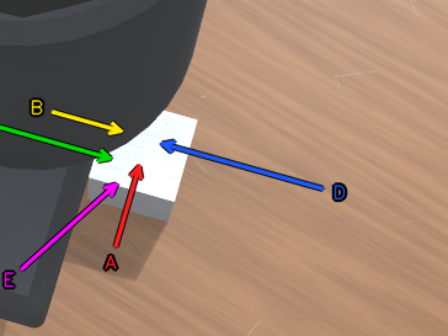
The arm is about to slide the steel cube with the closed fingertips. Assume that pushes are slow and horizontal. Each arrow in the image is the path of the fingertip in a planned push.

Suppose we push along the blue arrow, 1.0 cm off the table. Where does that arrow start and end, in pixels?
From [321, 188] to [163, 144]

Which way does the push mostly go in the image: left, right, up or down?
left

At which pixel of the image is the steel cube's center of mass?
[141, 160]

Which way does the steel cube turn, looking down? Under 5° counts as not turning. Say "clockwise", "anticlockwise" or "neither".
anticlockwise
